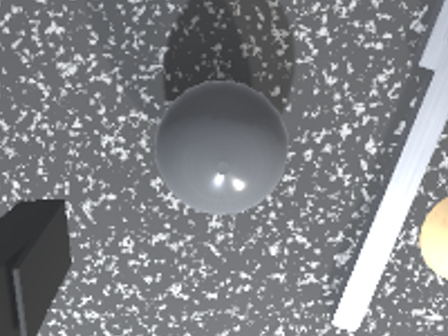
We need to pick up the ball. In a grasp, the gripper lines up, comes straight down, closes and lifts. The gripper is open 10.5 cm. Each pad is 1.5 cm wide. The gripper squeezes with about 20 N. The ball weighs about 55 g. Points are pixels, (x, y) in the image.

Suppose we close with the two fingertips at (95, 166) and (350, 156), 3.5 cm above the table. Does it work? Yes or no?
Yes
